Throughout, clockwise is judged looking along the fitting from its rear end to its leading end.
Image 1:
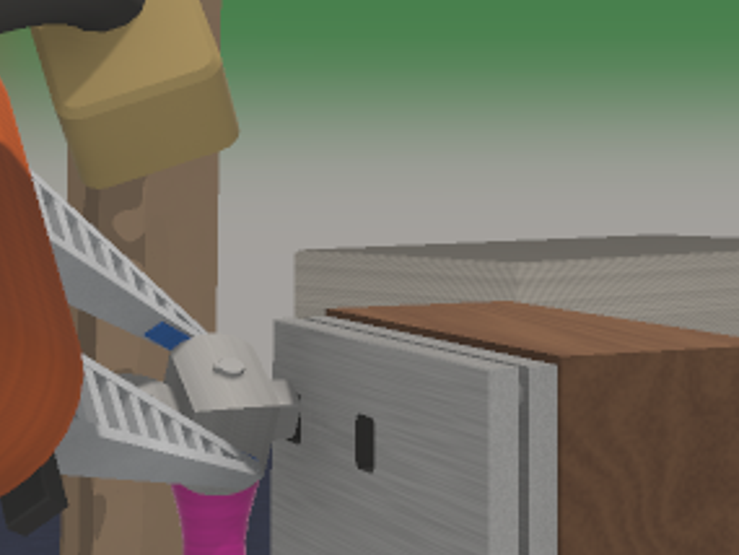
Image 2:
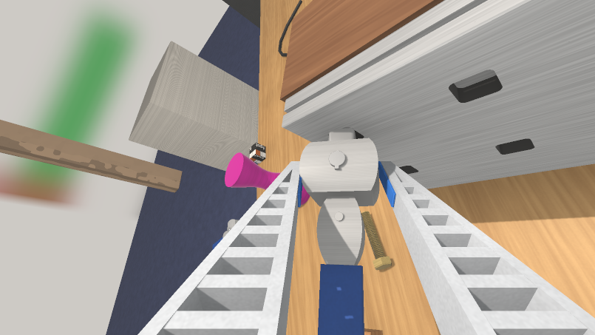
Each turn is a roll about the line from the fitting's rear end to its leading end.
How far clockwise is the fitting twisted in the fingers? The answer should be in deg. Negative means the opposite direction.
-13

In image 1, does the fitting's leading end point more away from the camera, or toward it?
Away
